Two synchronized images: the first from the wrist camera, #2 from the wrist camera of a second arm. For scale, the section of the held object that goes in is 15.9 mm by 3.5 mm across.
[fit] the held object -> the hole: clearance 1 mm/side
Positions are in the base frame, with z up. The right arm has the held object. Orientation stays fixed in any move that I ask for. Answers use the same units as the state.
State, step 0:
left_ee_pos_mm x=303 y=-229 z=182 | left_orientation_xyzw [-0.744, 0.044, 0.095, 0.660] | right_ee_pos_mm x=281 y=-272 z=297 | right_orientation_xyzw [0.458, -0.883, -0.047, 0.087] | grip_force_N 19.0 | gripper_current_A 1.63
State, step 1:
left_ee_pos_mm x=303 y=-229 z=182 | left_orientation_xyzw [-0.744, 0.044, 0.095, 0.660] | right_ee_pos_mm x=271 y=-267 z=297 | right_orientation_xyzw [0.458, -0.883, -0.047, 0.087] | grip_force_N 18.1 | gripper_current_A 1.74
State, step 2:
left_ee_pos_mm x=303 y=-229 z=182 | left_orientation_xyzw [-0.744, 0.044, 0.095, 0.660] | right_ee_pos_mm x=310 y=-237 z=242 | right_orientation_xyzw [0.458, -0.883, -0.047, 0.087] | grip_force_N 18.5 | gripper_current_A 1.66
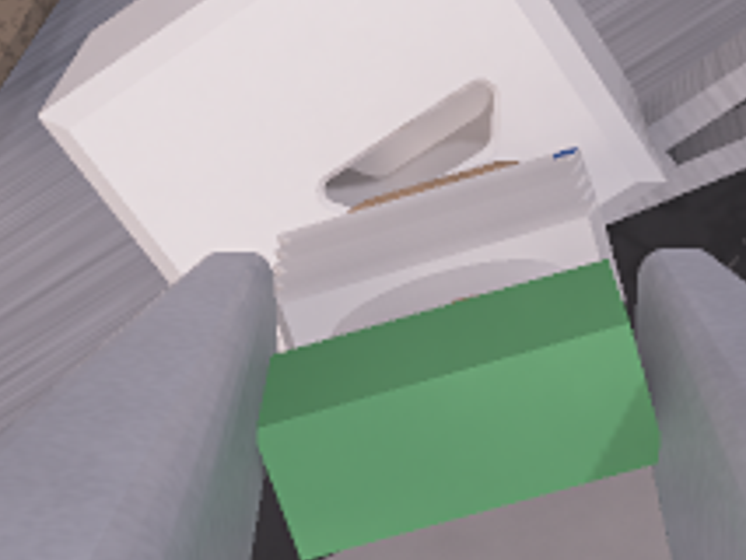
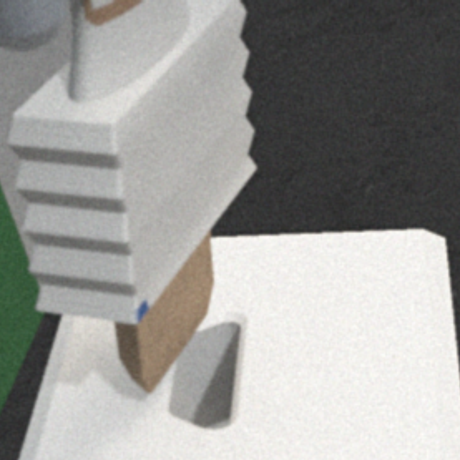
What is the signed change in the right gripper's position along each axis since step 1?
x=39 y=30 z=-55

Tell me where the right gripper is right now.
x=310 y=-237 z=242
